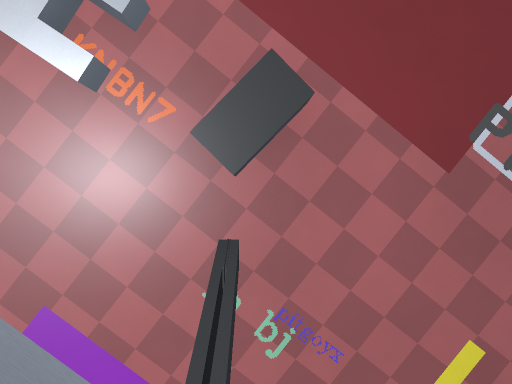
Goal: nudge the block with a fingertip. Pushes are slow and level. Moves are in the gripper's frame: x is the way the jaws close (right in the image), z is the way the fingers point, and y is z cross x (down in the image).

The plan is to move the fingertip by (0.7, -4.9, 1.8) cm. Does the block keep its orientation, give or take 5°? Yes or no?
No

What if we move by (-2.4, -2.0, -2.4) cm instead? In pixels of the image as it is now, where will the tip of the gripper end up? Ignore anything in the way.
(160, 244)
